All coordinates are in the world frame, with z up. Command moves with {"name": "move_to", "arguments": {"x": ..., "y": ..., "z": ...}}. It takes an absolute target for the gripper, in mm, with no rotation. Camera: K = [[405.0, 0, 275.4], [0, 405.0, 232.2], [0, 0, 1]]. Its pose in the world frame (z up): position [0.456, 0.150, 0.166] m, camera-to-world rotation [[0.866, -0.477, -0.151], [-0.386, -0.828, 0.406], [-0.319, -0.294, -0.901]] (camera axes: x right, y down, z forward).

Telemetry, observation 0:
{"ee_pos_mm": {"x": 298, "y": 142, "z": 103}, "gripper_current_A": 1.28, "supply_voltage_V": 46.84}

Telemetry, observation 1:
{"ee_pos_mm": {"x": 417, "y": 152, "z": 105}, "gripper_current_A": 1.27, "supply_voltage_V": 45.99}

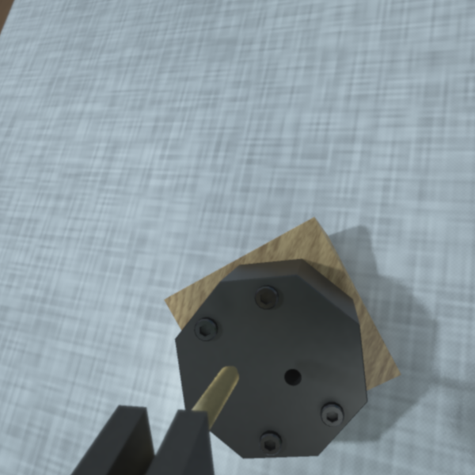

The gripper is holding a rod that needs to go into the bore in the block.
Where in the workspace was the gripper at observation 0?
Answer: {"x": 298, "y": 142, "z": 103}
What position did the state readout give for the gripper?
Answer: {"x": 417, "y": 152, "z": 105}
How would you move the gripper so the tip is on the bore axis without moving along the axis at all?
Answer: {"name": "move_to", "arguments": {"x": 425, "y": 139, "z": 99}}
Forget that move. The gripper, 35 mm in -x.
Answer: {"name": "move_to", "arguments": {"x": 382, "y": 152, "z": 105}}
